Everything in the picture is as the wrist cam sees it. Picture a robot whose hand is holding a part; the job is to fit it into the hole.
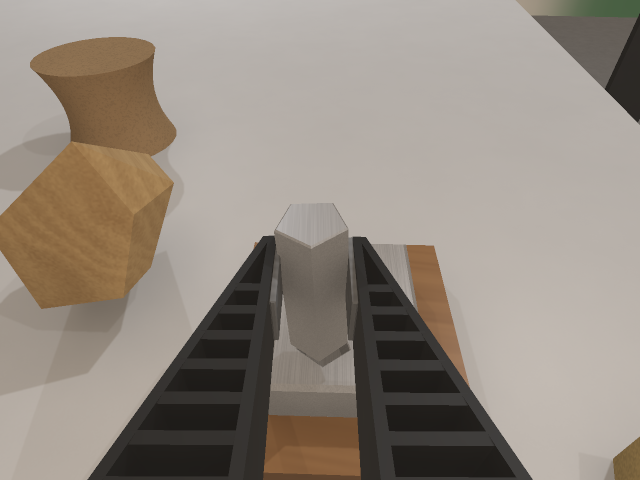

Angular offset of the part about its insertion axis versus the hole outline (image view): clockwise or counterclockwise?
counterclockwise

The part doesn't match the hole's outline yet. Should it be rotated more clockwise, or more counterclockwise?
It should be rotated more clockwise.

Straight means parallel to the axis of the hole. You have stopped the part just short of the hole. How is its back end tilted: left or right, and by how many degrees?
Left, 2°

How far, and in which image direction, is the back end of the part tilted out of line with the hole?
2° to the left

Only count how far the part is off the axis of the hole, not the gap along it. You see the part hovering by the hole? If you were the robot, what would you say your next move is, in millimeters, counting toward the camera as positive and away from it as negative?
-5.3 mm

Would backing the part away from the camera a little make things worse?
No

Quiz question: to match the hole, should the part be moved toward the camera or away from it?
Away from it

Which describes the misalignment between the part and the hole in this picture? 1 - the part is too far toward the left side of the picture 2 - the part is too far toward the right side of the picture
1
